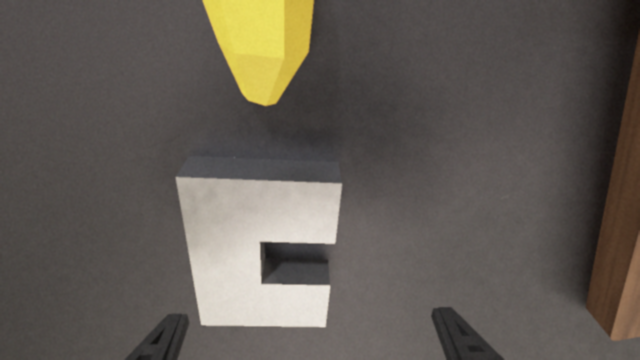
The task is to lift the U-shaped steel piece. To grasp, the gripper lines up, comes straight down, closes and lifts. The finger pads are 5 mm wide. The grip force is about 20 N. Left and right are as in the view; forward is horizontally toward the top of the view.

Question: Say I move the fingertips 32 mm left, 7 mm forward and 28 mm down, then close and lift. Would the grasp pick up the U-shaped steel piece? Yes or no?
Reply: Yes

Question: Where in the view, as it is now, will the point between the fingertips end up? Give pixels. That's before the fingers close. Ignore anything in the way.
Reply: (234, 248)

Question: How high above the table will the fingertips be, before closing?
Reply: 5 mm
